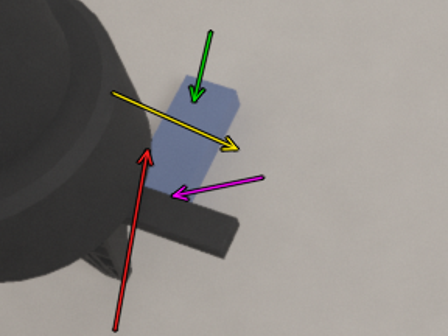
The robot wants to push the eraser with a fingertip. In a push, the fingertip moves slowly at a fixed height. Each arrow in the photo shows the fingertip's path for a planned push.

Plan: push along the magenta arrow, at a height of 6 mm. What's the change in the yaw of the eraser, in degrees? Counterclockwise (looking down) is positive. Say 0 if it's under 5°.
-19
